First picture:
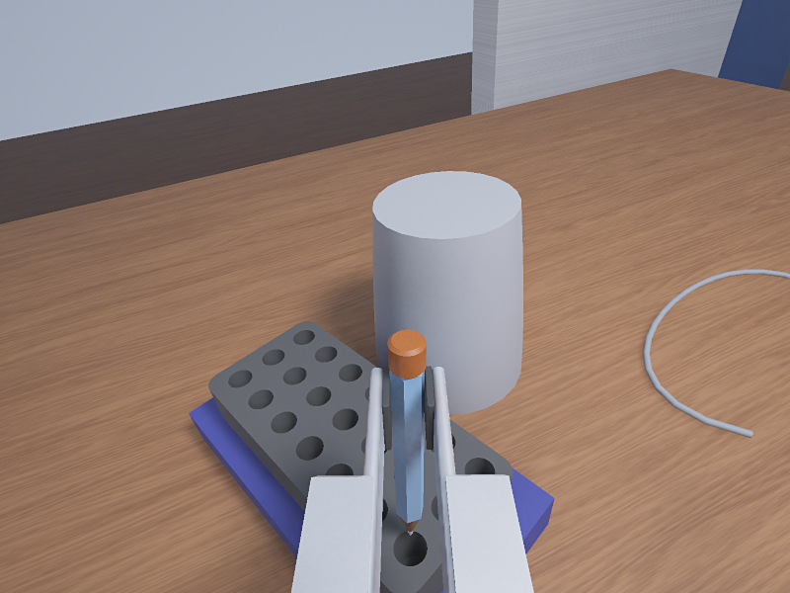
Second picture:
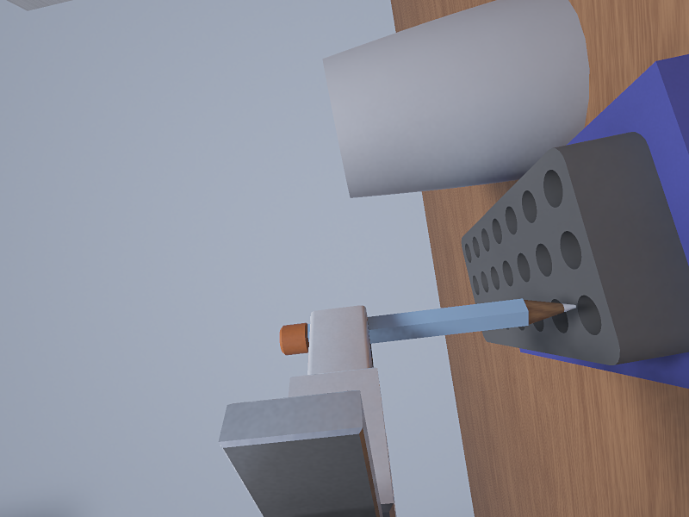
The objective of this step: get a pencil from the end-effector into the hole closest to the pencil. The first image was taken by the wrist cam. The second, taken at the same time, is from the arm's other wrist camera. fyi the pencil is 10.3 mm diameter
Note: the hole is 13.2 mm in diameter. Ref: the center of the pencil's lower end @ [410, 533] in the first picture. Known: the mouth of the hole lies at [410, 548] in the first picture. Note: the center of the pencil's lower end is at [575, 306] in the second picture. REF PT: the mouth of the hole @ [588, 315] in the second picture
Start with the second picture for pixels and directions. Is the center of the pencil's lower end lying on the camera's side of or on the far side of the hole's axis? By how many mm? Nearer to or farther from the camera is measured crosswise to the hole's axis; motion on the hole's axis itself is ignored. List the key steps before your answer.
The second picture: leading end at [575, 306], hole at [588, 315]
The first picture: leading end at [410, 533], hole at [410, 548]
Let g be the gap along the axis, d the offset away from the second picture's camera, and s the offset downward in the second picture
s ≈ -3.5 mm
In the second picture it looks 3.0 mm out along the axis: 0.9 g + 0.44 d + 0.01 s = 3.0
In the first picture it looks 0.8 mm across the axis (right is positive): -0.66 d - 0.75 s = 0.8
Solving: g = 2.0 mm, d = 2.8 mm
Final answer: Far side, 2.8 mm
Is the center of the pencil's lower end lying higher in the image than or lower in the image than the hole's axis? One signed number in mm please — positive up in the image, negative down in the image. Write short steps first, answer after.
Leading end at [575, 306], hole at [588, 315]
Gap along the axis ≈ 2.0 mm
Pushed straight in, it lands at [581, 305]
Its miss has a component of 11.1 px up in the image
Scale that way ≈ 3.14 px/mm
Offset = 11.1 / 3.14 = 3.5 mm
Final answer: +3.5
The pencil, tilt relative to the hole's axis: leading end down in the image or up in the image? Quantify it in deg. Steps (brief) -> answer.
Leading end at [575, 306]
50 mm back along its center line: [425, 323]
If it were straight, that would be at [427, 333]
The difference has a component of 9.8 px up in the image
At about 3.0 px/mm, that's 9.8 / 3.0 = 3.3 mm
Its tail end leans asin(3.3 / 50) = 4° that way, so its leading end points down in the image
Final answer: Down, 4°
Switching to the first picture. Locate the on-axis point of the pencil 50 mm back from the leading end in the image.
[409, 455]
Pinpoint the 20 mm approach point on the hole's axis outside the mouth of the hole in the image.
[406, 522]
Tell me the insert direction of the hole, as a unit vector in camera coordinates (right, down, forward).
[0.08, 0.79, 0.61]
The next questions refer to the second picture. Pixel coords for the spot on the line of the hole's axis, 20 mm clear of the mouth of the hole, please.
[527, 326]
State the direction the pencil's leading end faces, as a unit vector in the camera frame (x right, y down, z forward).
[0.99, -0.13, -0.05]
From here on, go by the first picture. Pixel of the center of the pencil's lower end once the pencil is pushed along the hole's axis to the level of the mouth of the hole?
[410, 536]
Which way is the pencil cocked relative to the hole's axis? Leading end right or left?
Left
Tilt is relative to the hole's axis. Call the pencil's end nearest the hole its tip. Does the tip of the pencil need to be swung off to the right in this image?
Yes.
